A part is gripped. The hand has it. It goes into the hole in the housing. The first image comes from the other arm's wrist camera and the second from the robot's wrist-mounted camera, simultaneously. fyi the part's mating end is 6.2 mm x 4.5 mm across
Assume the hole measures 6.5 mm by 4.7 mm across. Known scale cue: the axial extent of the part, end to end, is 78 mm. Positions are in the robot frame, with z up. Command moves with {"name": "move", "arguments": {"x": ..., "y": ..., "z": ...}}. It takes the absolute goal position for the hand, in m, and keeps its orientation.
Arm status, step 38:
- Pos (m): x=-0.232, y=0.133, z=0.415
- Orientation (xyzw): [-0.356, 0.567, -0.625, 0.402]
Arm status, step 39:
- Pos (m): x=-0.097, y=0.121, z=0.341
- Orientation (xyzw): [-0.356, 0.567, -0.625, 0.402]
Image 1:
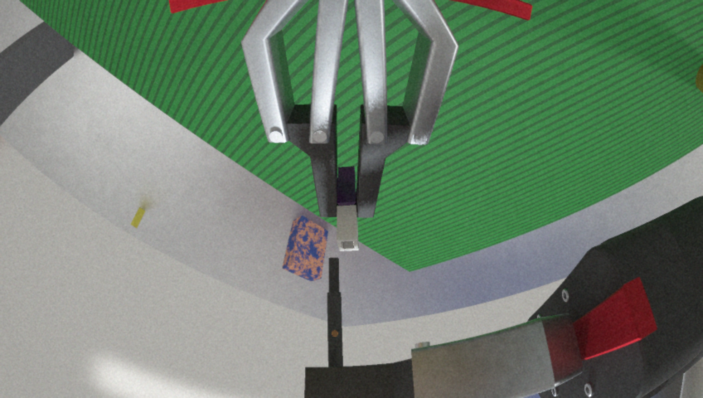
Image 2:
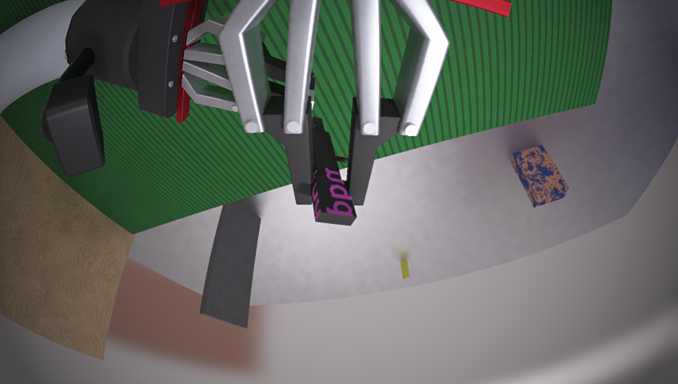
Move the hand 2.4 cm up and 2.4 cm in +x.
{"name": "move", "arguments": {"x": -0.073, "y": 0.121, "z": 0.365}}
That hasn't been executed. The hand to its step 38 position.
{"name": "move", "arguments": {"x": -0.232, "y": 0.133, "z": 0.415}}
